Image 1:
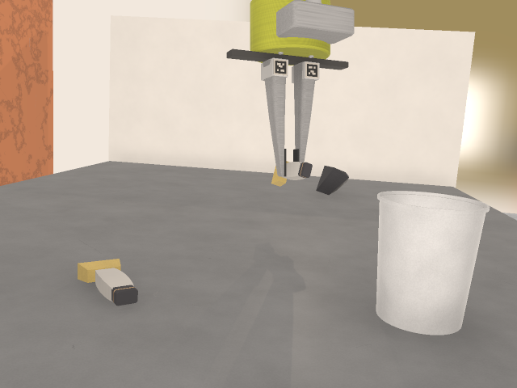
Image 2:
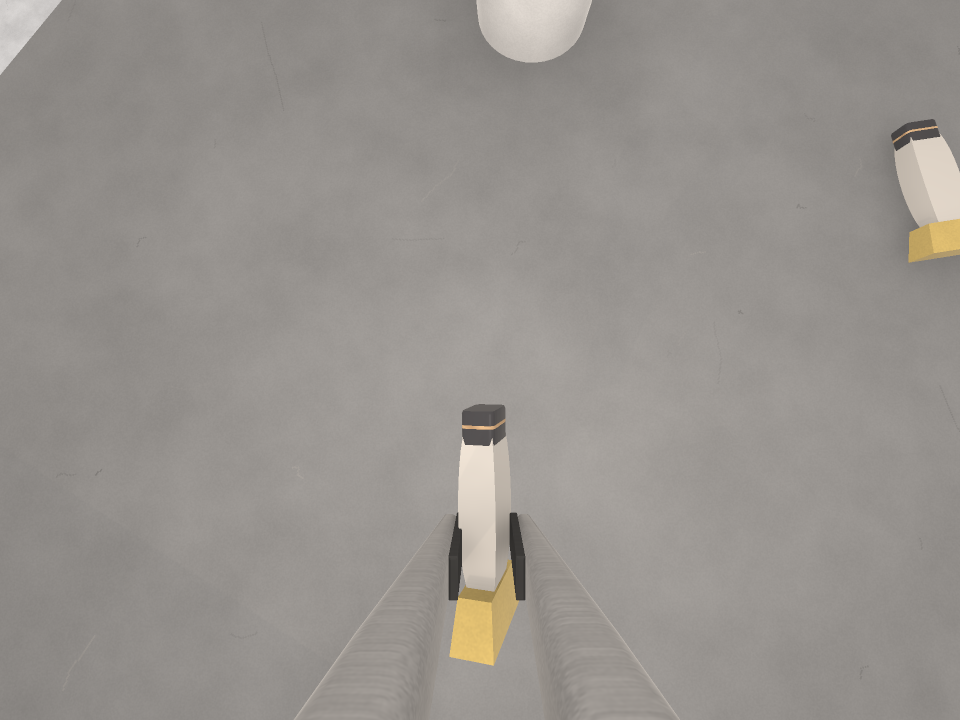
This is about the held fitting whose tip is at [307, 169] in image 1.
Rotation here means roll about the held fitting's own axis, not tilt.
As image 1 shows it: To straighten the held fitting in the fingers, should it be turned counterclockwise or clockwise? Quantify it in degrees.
counterclockwise, 17°

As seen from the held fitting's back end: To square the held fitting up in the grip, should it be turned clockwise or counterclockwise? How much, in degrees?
clockwise, 17°

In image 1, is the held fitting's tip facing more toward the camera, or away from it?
toward
